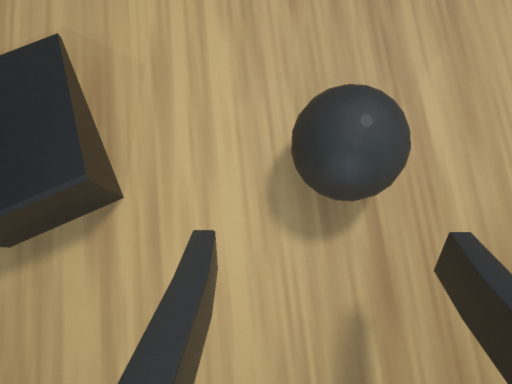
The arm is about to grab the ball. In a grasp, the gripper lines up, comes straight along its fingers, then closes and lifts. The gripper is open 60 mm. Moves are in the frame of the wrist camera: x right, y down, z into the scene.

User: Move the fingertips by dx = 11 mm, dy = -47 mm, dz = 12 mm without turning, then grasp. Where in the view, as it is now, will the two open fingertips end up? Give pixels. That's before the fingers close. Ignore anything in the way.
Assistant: [259, 87] and [457, 89]

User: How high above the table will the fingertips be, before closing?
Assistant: 39 mm

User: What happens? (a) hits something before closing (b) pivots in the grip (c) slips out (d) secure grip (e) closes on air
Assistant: c

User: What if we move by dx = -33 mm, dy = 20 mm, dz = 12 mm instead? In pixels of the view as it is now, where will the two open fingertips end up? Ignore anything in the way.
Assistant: [110, 311] and [309, 312]

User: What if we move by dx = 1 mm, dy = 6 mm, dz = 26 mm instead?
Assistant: [227, 256] and [402, 257]

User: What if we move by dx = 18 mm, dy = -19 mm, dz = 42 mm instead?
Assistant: [274, 182] and [428, 184]

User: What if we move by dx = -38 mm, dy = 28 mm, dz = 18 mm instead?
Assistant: [103, 330] and [291, 331]
